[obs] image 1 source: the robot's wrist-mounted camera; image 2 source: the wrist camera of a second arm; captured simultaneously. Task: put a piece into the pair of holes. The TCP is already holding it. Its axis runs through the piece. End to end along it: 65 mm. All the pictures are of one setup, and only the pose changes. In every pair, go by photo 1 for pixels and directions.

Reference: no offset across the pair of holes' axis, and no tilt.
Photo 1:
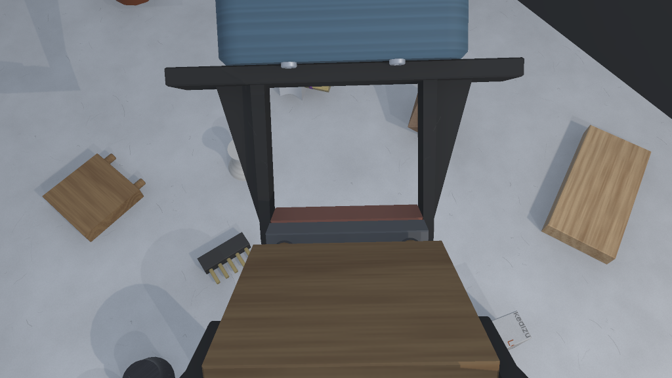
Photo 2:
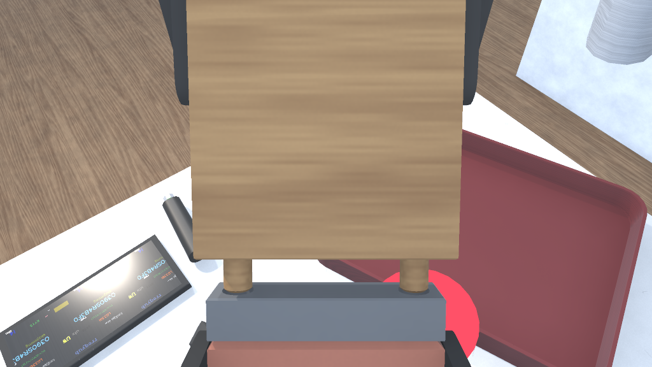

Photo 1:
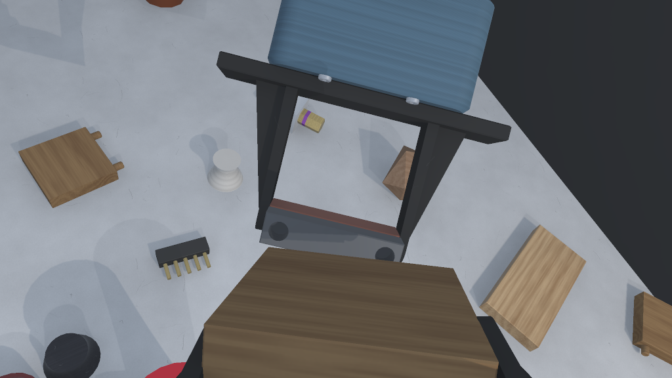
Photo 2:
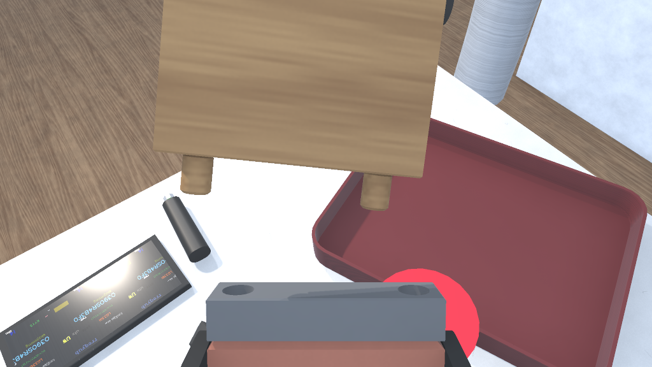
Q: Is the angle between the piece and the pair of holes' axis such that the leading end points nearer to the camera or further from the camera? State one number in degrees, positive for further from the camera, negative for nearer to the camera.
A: 3

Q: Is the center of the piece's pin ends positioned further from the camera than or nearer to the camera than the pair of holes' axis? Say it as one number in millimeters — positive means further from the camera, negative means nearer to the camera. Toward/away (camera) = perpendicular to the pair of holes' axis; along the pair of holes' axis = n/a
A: 2.9

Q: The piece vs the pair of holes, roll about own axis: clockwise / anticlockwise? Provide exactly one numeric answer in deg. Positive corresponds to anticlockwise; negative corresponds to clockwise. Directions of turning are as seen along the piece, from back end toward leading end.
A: 9

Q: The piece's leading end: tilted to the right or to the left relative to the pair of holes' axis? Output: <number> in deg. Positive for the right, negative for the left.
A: 6
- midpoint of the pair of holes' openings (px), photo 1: x=332, y=244
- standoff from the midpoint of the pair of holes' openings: 20.6 mm

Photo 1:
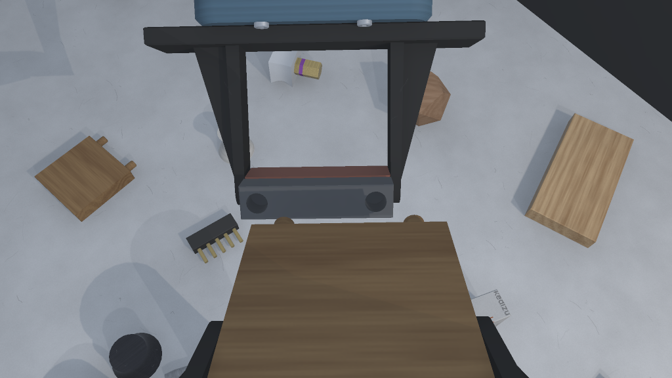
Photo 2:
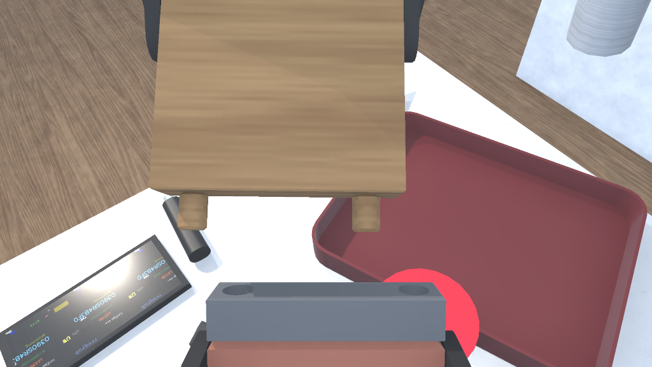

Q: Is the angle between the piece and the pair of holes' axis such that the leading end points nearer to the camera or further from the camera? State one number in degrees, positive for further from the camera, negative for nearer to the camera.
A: -14

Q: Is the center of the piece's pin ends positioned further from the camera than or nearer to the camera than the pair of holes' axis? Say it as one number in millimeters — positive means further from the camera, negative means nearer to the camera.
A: 1.5

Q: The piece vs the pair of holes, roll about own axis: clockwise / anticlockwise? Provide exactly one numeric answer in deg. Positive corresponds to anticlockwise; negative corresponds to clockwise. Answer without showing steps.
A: 1
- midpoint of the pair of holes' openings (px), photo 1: x=316, y=202
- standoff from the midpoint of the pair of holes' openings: 13.3 mm

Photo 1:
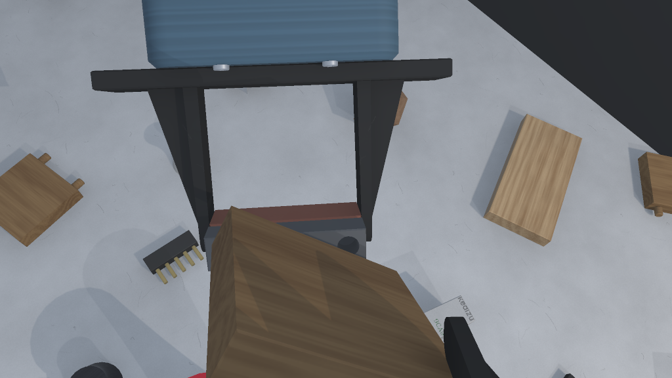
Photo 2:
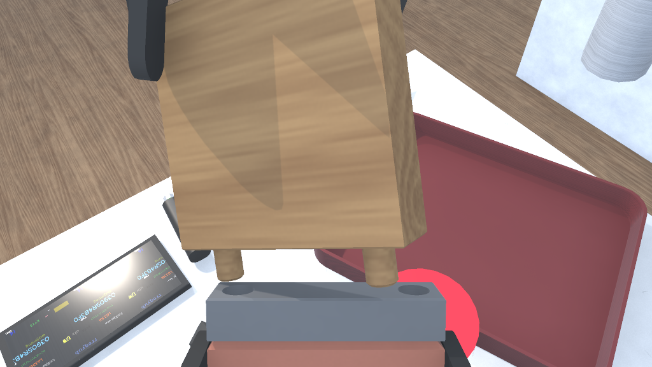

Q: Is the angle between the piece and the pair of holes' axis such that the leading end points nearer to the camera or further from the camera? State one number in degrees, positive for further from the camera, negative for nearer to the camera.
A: -2

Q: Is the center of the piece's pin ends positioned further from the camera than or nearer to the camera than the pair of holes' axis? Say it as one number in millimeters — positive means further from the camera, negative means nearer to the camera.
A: -3.3

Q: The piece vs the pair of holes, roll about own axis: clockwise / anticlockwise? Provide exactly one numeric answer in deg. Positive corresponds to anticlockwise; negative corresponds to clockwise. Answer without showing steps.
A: -30

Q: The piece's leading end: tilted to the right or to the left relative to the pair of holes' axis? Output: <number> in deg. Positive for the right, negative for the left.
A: -7
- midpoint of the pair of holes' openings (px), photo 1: x=287, y=250
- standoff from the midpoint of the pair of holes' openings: 3.1 mm
